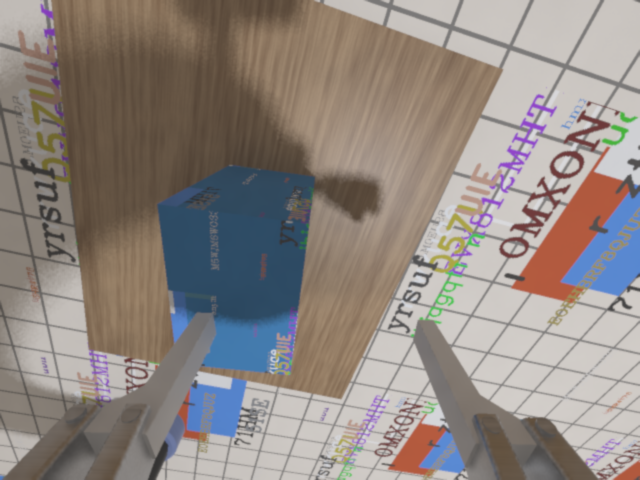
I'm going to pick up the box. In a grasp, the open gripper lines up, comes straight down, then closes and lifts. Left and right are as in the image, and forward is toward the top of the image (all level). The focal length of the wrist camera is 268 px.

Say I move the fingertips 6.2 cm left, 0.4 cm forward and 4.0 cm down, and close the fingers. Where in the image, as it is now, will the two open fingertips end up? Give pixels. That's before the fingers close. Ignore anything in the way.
(129, 268) and (284, 273)

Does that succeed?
No

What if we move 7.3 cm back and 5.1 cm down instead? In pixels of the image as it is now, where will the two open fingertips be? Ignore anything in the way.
(257, 353) and (377, 356)

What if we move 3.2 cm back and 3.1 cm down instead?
(243, 328) and (390, 333)
